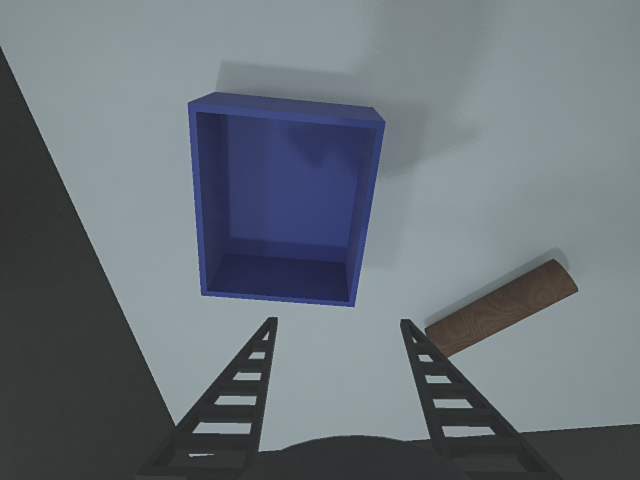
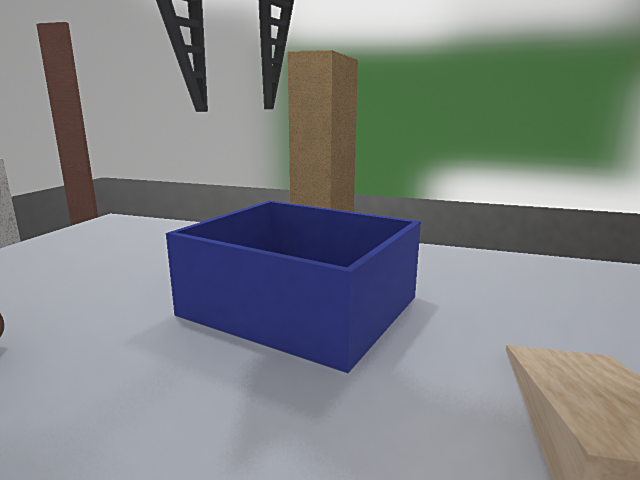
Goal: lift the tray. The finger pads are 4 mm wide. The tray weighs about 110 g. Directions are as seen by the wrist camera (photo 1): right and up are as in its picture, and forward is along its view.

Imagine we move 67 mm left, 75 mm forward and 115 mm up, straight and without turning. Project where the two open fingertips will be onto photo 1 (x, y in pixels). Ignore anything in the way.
[188, 119] and [272, 121]

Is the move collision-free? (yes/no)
no

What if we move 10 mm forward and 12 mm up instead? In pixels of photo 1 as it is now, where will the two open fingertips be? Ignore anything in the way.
[280, 290] and [395, 292]

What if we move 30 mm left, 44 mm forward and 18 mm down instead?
[233, 334] and [330, 335]

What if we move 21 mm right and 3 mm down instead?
[324, 327] and [446, 329]

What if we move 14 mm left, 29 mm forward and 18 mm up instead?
[256, 273] and [360, 275]
